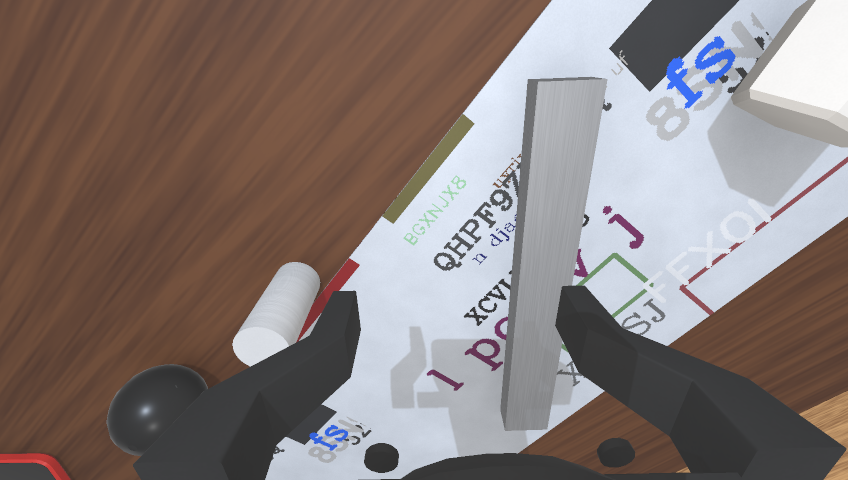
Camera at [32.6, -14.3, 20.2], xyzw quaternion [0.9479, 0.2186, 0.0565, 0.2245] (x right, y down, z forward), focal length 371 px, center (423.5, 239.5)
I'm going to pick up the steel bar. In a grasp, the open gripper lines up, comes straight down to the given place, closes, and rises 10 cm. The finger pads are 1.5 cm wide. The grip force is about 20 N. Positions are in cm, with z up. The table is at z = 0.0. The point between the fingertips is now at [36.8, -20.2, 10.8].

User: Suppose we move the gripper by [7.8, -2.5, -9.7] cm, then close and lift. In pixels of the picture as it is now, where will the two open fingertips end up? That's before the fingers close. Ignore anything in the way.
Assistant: [485, 287] and [587, 284]

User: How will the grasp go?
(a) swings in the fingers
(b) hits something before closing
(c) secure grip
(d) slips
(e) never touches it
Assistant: c
